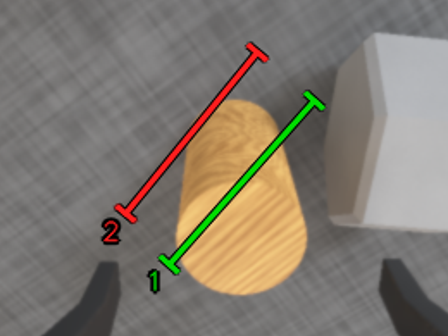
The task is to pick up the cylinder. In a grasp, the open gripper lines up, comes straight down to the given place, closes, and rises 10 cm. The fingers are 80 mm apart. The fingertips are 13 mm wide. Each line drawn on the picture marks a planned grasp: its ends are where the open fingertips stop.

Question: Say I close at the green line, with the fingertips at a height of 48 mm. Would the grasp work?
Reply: Yes
